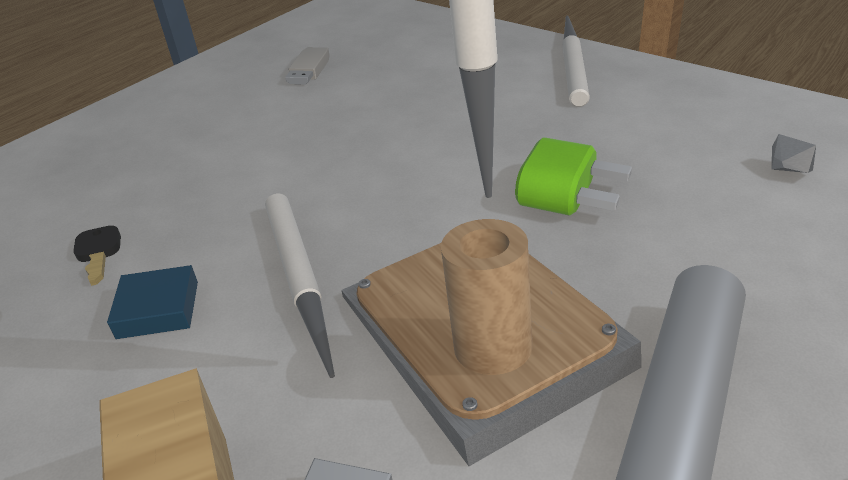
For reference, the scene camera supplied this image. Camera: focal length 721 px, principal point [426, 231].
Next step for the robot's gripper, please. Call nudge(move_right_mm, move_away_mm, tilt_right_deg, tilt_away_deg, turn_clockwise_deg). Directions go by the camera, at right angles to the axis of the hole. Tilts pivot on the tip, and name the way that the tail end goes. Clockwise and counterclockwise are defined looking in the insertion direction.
nudge(-2.5, 0.6, 0, 0, 0)
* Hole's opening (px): [484, 243]
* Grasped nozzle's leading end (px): [488, 196]
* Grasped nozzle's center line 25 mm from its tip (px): [481, 115]
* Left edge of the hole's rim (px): [459, 245]
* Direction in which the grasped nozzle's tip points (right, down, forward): [0.12, 0.82, 0.56]
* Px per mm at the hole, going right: 3.4
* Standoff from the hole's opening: 16.6 mm
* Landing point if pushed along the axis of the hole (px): [492, 243]
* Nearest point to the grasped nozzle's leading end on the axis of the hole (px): [479, 195]
